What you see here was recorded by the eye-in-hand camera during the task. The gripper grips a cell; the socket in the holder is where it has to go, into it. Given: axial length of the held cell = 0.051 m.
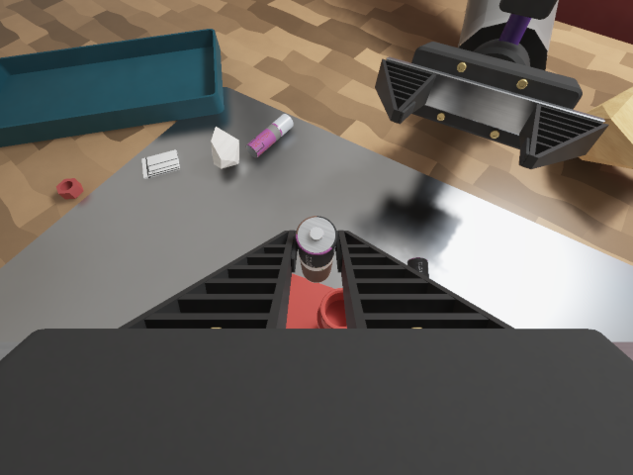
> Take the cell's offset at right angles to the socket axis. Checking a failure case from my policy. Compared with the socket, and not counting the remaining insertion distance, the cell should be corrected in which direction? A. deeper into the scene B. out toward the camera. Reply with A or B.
B
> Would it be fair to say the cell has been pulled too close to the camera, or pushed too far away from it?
pushed
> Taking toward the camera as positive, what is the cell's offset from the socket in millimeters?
-18.6 mm
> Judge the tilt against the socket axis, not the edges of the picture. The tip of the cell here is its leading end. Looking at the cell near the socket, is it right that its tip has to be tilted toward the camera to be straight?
Yes
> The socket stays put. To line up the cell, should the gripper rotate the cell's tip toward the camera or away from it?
Rotate the tip 10° toward the camera.
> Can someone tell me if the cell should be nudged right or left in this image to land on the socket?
It should be nudged right.
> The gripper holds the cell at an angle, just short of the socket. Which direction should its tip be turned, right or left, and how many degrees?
Right, 2 degrees
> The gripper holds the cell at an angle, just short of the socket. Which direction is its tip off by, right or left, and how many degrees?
Left, 2 degrees
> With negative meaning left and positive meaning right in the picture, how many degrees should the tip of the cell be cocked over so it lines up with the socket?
2°
